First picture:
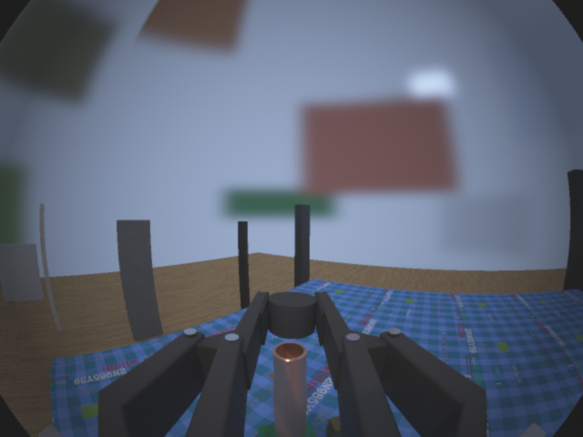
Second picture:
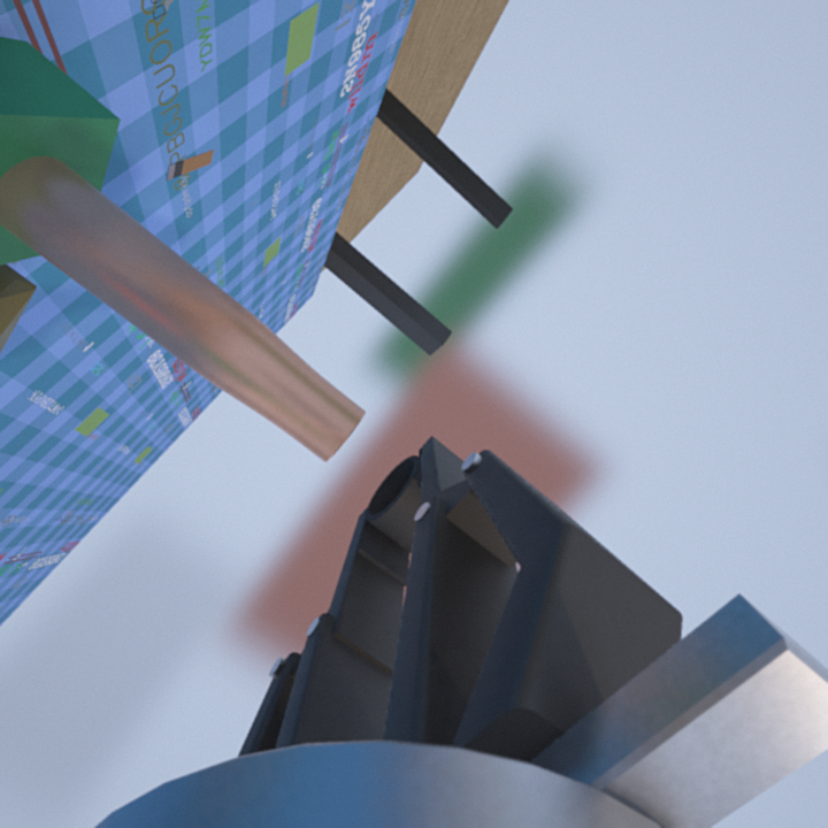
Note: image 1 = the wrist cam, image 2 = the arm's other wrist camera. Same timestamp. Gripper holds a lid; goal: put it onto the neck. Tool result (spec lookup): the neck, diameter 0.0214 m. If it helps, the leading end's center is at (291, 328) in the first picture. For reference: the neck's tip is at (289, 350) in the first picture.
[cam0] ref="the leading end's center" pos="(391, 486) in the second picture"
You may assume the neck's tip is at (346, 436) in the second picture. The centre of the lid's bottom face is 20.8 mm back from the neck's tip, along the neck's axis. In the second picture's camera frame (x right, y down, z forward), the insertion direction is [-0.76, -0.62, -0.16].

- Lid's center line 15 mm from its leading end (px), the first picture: (292, 303)
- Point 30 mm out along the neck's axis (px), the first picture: (289, 308)
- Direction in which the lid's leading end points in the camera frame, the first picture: [-0.04, 1.00, -0.06]
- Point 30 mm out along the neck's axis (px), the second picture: (415, 491)
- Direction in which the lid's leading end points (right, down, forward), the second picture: [-0.74, -0.63, -0.23]
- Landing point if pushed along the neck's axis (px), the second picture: (340, 446)
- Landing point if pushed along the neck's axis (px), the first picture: (291, 357)

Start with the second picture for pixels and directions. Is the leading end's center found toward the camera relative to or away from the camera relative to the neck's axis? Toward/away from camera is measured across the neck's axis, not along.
Toward

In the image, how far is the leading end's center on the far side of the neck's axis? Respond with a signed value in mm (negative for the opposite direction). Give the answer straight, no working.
-6.5

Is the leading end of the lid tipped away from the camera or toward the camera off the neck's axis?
Toward

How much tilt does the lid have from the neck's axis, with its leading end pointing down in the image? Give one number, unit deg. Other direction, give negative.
-1

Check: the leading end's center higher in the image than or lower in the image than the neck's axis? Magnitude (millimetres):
Lower, 3.7 mm

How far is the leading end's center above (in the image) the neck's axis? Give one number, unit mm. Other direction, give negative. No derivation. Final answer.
-3.7
